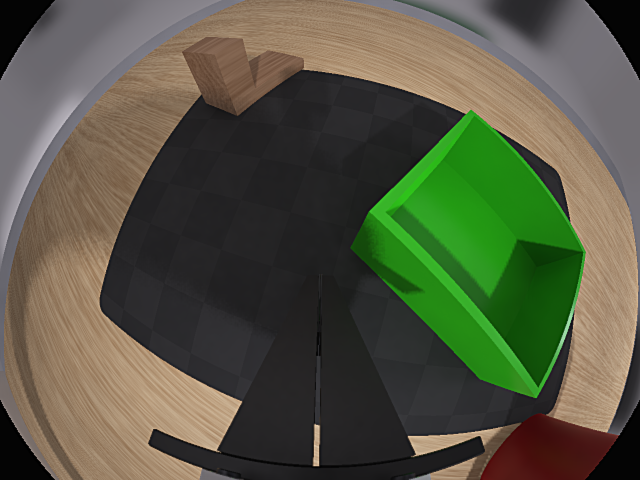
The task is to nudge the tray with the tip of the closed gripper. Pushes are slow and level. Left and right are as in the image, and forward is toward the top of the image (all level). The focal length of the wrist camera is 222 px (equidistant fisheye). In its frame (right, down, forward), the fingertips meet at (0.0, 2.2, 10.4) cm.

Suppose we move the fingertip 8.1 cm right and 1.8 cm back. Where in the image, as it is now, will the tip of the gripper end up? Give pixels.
(468, 312)

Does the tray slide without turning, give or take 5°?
No

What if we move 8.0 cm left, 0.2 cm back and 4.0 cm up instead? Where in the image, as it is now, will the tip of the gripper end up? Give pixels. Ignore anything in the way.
(124, 271)

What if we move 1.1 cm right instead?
(343, 287)
